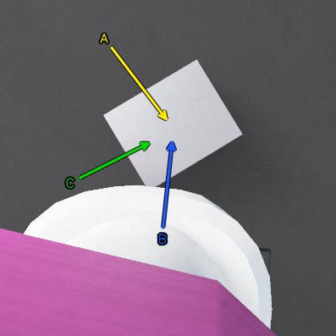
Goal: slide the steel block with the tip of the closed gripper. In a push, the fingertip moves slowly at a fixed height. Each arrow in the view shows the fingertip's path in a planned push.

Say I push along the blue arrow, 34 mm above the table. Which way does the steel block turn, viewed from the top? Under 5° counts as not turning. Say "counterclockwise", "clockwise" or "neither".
clockwise
